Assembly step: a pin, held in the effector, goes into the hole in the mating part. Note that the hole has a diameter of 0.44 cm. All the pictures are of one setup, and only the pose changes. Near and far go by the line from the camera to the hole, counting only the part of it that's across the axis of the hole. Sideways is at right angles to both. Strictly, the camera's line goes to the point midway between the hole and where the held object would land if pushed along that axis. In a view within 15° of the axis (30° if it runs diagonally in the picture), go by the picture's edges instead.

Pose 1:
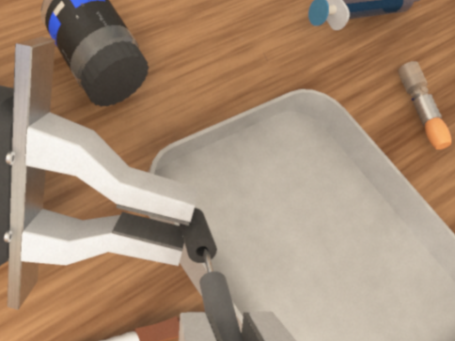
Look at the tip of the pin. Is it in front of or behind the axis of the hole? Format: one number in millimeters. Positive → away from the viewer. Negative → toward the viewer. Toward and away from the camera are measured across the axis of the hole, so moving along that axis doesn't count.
-1
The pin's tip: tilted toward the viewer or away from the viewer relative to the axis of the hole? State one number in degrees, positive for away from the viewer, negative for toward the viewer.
-1
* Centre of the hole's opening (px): (202, 251)

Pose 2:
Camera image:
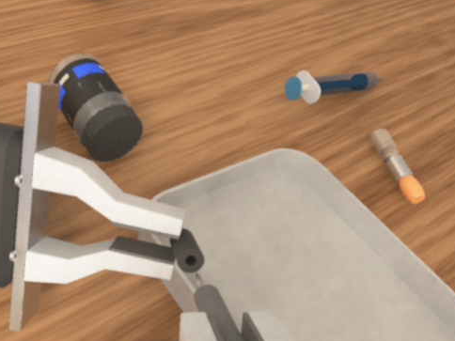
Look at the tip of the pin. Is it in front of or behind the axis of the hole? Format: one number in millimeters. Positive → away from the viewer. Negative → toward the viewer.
0
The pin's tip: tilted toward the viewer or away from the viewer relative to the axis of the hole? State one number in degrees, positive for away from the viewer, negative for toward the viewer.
0
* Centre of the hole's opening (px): (191, 260)

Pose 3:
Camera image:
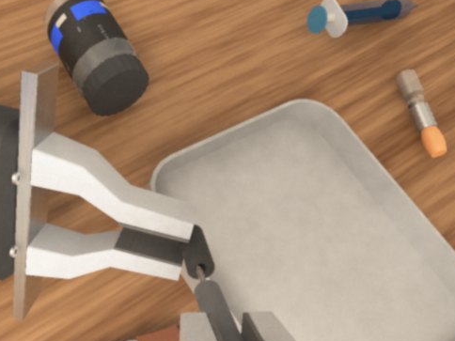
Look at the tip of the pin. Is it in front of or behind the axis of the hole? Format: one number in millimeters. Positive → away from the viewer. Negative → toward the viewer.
-4
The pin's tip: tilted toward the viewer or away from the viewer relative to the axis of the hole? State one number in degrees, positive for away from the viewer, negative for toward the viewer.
7
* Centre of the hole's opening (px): (200, 268)

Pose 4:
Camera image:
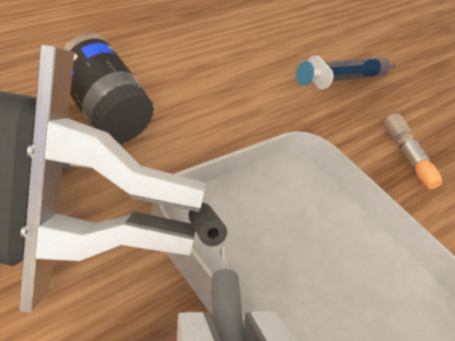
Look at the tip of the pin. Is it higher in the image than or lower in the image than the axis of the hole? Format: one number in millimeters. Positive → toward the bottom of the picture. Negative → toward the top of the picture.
1
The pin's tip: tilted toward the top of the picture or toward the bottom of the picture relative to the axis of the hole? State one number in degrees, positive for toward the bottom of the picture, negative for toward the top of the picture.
-17
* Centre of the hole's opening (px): (213, 233)

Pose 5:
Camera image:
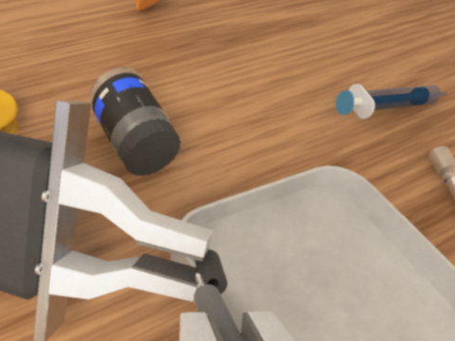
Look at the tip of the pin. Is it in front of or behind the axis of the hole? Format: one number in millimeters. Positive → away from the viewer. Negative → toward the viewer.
-8
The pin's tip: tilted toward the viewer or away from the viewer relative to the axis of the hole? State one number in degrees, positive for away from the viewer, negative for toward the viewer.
-3
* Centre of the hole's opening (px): (213, 283)

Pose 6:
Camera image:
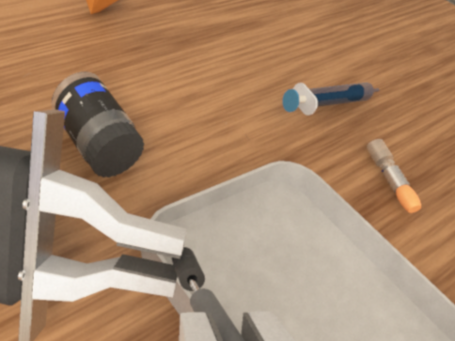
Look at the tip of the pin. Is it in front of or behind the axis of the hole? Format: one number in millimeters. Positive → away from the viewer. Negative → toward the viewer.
-8
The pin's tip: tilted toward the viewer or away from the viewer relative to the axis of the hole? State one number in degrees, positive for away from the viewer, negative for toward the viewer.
2
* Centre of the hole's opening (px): (192, 279)

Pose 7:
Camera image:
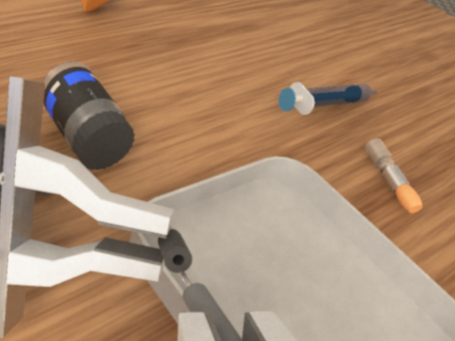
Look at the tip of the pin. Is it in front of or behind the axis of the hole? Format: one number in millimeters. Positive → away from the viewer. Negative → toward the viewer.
2
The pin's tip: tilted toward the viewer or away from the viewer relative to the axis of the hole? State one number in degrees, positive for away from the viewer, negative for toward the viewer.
-7
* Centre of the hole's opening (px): (178, 259)

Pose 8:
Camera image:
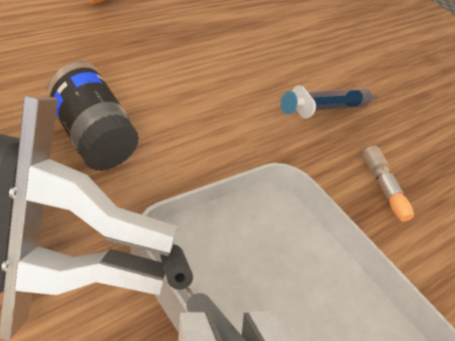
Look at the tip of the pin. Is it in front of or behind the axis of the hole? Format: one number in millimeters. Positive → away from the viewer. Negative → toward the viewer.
-2
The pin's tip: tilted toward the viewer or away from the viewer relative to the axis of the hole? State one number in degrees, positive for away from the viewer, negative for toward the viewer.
6
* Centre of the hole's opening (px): (180, 277)
